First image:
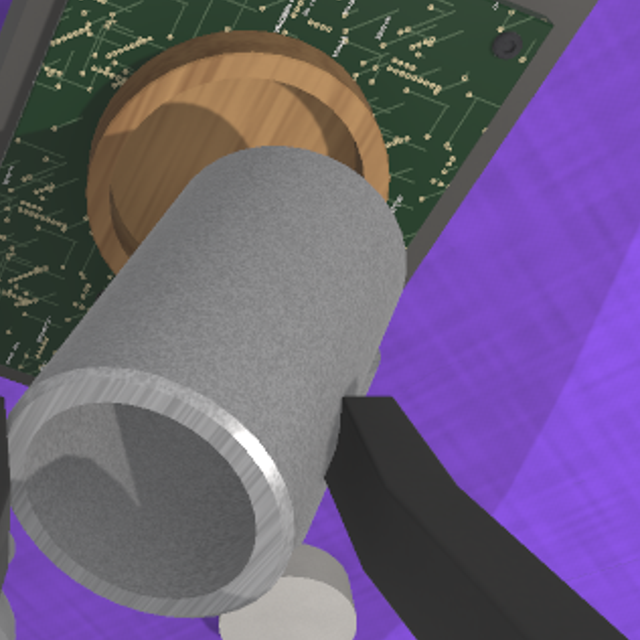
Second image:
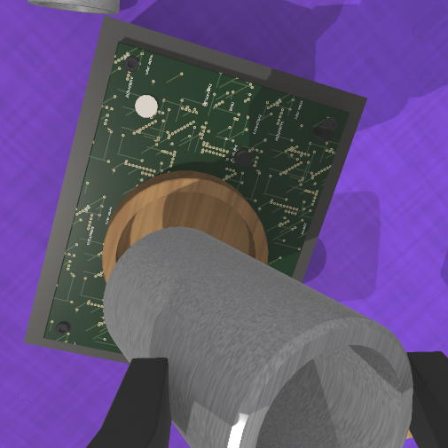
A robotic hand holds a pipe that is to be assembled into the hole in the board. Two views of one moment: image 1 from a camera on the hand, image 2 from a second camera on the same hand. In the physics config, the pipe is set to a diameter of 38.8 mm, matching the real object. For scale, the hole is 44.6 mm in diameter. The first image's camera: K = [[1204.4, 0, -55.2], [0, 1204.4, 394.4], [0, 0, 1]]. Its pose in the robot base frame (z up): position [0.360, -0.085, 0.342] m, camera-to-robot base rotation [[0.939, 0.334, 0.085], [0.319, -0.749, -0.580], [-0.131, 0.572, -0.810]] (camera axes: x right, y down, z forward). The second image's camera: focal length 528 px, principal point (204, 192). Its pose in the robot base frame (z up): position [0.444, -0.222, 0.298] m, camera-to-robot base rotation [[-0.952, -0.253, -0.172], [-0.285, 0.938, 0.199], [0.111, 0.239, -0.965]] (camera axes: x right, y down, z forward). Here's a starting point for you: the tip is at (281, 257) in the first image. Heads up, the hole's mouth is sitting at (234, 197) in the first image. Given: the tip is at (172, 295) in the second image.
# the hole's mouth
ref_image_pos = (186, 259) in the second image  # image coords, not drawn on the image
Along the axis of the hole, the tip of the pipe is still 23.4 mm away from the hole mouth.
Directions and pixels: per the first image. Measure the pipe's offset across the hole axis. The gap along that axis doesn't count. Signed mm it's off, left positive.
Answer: -5.9 mm
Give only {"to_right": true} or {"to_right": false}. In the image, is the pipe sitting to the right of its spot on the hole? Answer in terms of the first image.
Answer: {"to_right": true}
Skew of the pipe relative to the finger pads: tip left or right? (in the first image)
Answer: right
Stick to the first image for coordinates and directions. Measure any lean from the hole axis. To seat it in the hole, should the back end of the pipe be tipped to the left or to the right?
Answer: right
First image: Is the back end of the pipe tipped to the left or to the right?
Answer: left
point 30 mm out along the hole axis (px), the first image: (246, 280)
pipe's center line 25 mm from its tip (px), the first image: (235, 335)
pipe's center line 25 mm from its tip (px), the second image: (214, 331)
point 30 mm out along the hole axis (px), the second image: (195, 301)
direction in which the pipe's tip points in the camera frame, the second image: [-0.45, -0.17, 0.88]
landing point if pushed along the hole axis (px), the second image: (168, 264)
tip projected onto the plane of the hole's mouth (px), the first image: (268, 194)
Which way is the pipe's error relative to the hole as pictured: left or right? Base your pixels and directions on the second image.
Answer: Left
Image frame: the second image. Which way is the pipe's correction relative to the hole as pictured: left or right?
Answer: Right
